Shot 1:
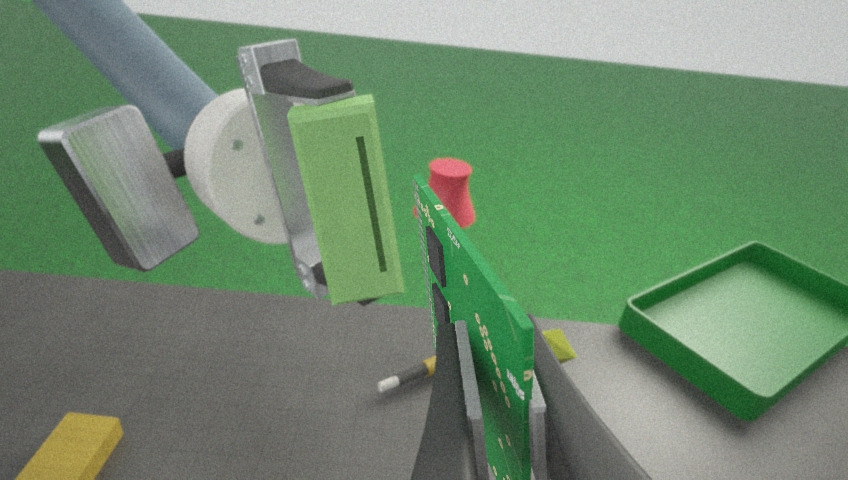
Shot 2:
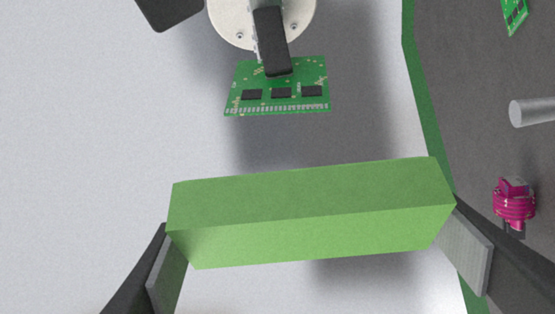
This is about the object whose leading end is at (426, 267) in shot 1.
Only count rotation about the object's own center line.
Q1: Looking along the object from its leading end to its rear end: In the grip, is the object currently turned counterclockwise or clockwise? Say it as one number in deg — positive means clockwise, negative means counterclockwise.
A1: -1

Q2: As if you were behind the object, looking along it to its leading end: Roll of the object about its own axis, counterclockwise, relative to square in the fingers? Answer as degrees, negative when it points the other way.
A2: -1

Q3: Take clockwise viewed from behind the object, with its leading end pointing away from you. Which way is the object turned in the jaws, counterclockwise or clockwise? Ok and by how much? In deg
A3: clockwise, 1 degree
